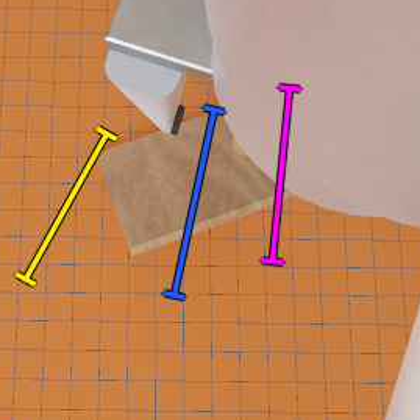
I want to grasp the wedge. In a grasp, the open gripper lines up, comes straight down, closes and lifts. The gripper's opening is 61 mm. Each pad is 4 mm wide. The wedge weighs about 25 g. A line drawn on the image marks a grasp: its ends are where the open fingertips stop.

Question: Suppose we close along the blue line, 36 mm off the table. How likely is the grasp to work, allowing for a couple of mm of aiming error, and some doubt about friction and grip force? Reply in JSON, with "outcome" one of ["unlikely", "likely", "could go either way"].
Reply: {"outcome": "unlikely"}
